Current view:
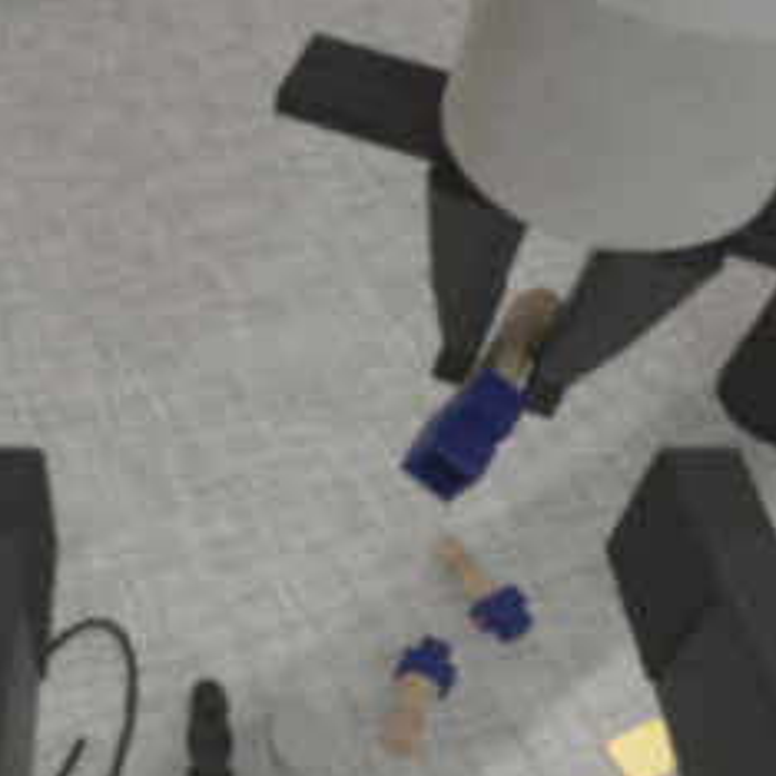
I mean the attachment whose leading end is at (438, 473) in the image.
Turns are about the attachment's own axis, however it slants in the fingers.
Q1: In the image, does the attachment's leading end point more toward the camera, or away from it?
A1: Toward
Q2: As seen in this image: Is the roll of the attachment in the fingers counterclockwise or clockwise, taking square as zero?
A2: Clockwise
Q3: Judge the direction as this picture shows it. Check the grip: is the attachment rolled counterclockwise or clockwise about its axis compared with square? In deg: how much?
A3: 20° clockwise
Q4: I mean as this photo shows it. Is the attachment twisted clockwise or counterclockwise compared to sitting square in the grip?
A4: Clockwise
